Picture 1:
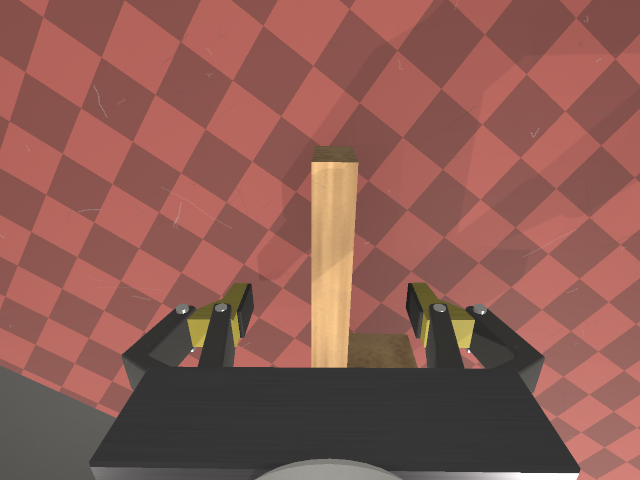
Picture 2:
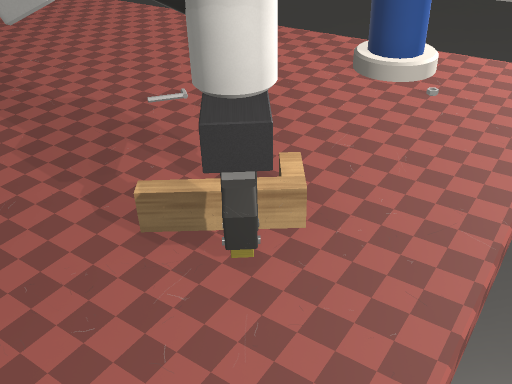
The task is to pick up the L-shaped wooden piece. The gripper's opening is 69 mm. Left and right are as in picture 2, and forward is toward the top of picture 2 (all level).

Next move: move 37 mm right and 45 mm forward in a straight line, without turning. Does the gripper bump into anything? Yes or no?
Yes
